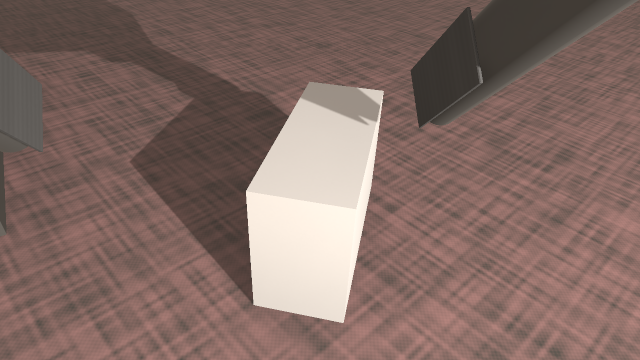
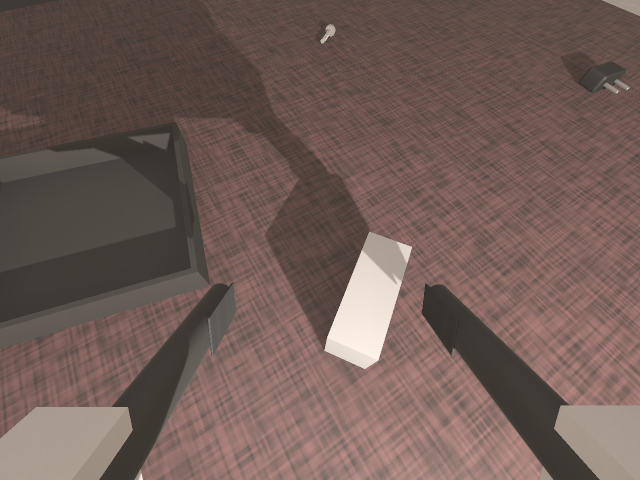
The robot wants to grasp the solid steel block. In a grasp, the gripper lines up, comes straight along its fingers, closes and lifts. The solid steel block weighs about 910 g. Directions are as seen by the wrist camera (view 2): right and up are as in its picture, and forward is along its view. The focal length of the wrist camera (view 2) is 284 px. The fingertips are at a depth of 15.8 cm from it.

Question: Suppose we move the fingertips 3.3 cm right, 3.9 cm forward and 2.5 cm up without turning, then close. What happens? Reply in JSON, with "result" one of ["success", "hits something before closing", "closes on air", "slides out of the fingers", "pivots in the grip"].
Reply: {"result": "pivots in the grip"}
